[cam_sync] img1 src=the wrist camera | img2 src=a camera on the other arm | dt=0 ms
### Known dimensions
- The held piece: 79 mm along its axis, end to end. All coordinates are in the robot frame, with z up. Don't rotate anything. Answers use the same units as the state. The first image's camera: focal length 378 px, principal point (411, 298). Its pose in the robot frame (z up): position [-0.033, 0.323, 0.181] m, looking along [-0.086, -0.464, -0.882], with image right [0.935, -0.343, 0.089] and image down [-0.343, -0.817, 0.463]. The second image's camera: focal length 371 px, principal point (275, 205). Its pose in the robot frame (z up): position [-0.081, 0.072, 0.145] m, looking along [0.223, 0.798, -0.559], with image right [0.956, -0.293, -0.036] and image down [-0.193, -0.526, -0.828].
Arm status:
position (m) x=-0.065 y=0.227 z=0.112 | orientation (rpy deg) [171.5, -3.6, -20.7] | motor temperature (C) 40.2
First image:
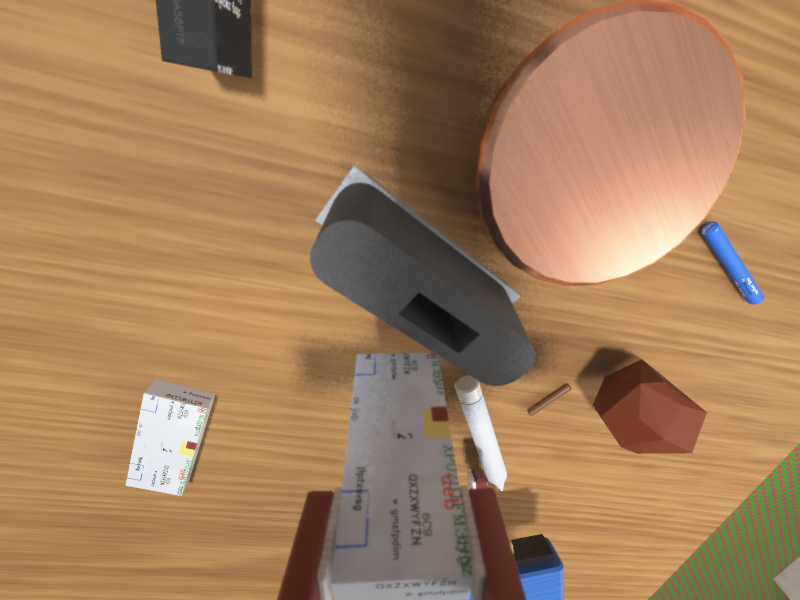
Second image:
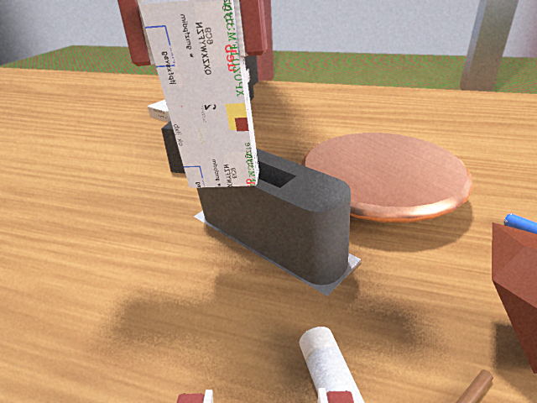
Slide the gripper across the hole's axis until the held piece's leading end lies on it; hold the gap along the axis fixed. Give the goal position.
x=-0.043 y=0.235 z=0.114
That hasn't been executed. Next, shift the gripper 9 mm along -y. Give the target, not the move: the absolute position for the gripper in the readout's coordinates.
x=-0.065 y=0.218 z=0.112
